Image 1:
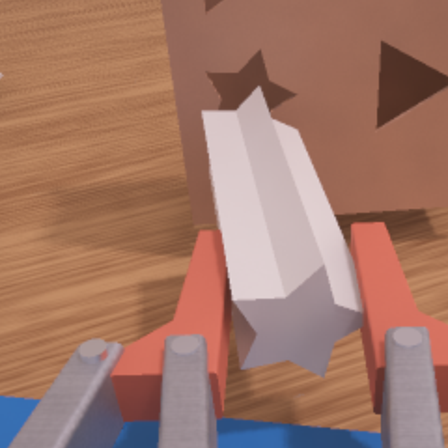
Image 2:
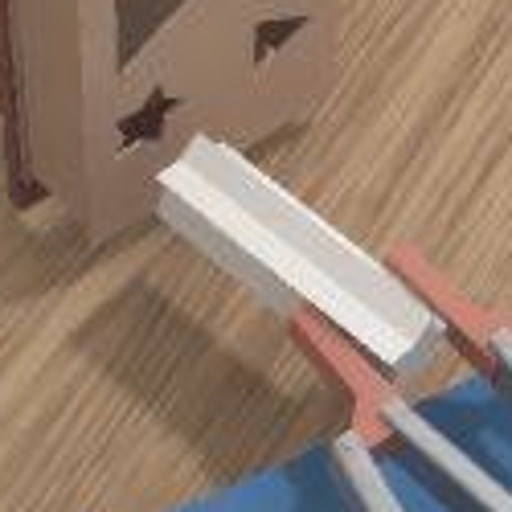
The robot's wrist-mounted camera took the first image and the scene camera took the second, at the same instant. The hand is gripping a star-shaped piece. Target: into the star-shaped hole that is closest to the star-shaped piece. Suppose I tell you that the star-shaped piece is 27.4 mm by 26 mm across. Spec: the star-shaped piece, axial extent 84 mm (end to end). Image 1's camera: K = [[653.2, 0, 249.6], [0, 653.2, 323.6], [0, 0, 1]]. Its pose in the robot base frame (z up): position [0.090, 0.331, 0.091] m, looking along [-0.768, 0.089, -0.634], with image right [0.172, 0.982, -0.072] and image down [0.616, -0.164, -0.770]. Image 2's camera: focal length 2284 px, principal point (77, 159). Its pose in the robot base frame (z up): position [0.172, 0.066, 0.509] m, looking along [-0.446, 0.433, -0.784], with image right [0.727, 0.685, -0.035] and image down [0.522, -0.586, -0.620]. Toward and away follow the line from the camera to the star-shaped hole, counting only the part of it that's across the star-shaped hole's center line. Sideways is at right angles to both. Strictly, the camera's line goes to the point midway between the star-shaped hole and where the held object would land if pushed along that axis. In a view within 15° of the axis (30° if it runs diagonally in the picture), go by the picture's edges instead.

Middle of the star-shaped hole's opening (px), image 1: (248, 98)
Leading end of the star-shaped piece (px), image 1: (246, 135)
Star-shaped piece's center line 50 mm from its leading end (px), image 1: (272, 230)
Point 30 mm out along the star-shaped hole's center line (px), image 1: (250, 140)
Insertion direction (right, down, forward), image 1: [-0.02, -0.63, 0.77]
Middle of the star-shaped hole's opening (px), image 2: (147, 121)
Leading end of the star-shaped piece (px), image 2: (186, 171)
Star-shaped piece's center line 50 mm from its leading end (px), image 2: (320, 278)
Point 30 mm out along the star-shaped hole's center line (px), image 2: (217, 188)
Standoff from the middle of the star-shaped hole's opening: 17.8 mm
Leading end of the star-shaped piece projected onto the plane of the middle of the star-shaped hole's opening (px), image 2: (145, 132)
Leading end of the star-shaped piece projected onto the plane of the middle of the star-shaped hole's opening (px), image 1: (245, 111)

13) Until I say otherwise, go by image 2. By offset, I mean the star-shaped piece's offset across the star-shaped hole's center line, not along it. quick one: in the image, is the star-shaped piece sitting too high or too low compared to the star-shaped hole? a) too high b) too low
b

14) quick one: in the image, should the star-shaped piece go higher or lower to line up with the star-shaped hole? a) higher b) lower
a

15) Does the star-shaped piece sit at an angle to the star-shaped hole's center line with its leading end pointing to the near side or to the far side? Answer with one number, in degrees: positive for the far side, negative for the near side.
-3

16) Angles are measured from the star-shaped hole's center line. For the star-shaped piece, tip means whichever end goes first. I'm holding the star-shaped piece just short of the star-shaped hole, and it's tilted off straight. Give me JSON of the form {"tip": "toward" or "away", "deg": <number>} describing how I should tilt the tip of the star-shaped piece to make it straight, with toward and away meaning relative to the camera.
{"tip": "away", "deg": 3}

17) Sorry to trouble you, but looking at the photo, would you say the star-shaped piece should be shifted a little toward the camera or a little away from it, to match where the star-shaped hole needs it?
toward

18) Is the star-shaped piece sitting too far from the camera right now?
Yes

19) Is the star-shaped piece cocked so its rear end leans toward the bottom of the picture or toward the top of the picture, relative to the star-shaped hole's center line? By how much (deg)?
Up, 5°

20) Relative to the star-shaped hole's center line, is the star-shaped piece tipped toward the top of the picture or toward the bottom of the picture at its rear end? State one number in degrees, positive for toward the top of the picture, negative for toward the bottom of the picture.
5

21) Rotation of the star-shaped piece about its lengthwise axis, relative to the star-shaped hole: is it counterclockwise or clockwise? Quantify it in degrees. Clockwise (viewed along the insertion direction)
0°
